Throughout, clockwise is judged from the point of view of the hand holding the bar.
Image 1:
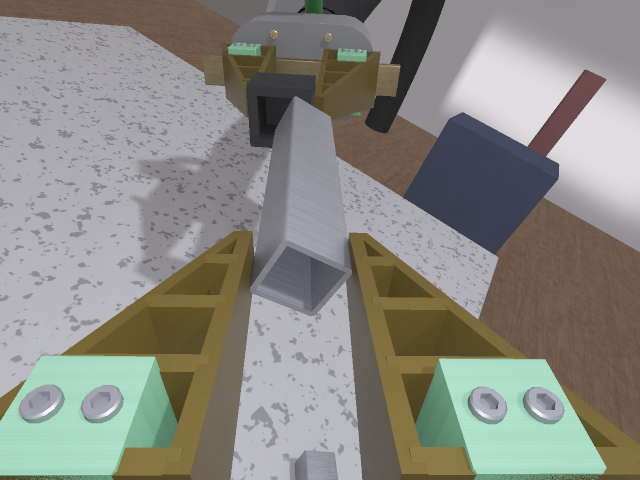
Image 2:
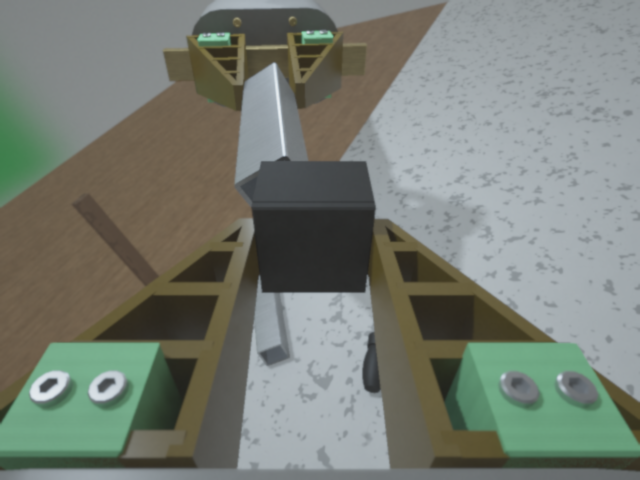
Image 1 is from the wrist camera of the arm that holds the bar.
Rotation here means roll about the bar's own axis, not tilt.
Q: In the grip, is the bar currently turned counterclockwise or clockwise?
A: clockwise
